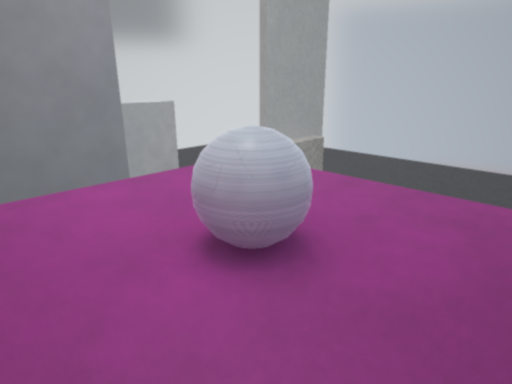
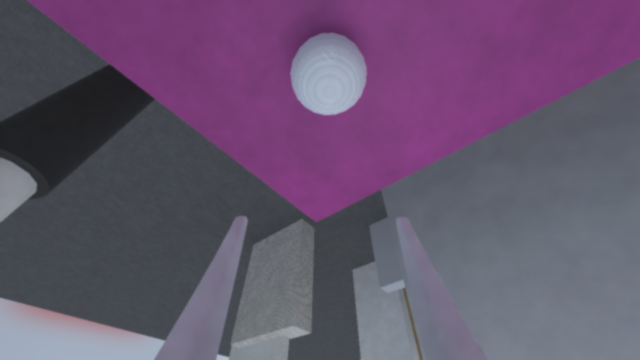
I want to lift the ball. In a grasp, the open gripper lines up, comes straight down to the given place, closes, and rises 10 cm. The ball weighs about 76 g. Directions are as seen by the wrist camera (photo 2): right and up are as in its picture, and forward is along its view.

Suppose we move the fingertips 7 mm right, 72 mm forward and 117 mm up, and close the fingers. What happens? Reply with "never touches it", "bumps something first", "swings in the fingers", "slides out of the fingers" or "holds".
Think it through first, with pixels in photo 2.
Open fingertips: [283, 49] and [376, 49]
Their height above the table: 38 mm
Way in: clear.
The fingers overlap it by 17 mm from their tips.
They meet a corner or a slope.
That's too steep for friction to hold.
Answer: slides out of the fingers

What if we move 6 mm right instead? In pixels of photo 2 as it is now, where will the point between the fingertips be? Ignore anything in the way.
[333, 219]

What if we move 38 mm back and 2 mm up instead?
[322, 232]

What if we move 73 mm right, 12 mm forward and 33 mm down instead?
[462, 278]

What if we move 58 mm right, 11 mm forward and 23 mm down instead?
[435, 261]

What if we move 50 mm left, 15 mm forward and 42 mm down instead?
[227, 294]

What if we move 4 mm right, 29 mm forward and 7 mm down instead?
[327, 223]

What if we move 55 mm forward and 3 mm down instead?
[321, 211]

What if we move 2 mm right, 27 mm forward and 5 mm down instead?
[324, 221]
